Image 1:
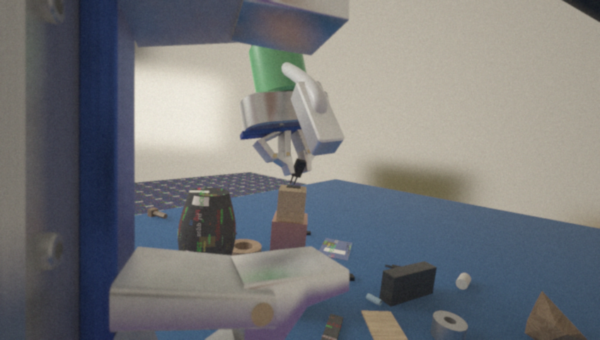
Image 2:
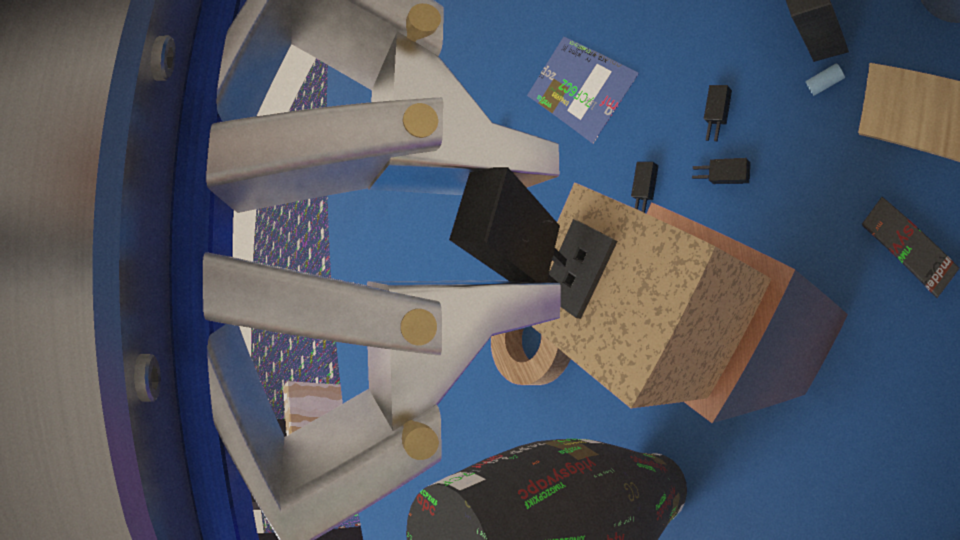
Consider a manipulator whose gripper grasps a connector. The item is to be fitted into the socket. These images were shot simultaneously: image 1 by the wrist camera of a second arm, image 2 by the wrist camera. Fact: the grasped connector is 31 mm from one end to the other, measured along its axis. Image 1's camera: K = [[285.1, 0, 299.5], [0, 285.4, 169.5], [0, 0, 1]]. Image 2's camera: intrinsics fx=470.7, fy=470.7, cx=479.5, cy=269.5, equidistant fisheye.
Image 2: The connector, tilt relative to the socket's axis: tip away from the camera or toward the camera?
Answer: Away

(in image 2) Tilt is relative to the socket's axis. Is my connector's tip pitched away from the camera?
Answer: Yes.

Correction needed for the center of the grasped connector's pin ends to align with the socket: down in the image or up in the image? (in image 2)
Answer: Up

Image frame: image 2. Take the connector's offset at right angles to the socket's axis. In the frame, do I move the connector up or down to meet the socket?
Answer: up

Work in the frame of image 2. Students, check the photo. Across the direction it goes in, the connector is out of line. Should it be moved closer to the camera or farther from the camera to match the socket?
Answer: Closer

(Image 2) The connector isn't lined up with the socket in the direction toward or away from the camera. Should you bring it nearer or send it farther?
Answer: Nearer

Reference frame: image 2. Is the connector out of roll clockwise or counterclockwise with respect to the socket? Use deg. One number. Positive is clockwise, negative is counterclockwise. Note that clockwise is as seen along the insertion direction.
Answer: -23
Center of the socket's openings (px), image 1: (293, 186)
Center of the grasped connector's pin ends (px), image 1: (292, 183)
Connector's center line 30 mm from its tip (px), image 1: (301, 161)
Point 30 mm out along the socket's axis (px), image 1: (296, 160)
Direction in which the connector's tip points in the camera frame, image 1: [-0.36, 0.86, 0.35]
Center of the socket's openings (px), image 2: (574, 267)
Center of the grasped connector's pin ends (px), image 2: (559, 275)
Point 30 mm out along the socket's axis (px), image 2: (445, 232)
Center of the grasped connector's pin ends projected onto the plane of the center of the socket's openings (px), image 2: (567, 277)
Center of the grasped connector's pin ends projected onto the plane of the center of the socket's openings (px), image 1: (291, 185)

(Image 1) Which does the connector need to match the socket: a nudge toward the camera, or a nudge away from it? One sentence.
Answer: It needs a nudge toward the camera.

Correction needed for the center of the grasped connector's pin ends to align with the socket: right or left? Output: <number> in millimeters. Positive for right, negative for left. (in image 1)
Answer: +2

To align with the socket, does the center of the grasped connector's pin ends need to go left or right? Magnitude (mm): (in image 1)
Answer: Right, 2 mm
